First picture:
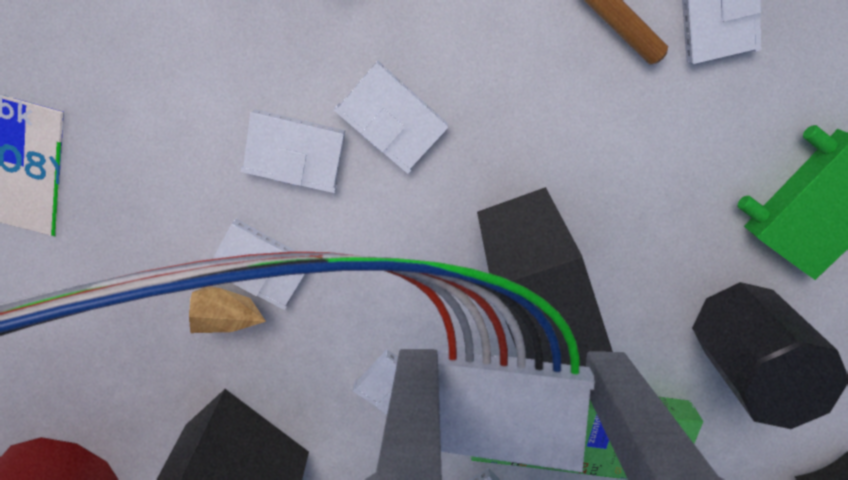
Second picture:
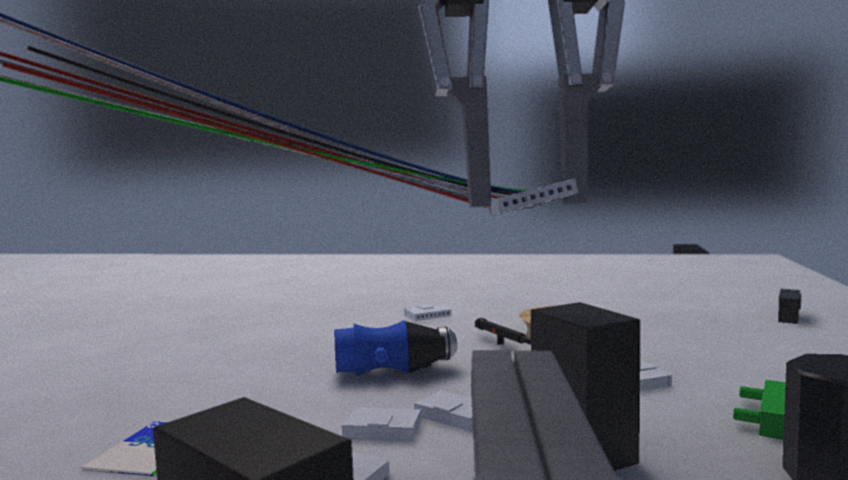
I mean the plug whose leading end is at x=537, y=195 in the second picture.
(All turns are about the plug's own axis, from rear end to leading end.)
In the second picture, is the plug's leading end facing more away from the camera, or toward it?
Toward

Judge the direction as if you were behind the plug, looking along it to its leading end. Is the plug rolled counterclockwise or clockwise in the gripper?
Clockwise

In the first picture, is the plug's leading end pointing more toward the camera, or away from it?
Away

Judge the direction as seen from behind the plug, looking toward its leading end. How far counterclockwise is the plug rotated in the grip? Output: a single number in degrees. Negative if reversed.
-12
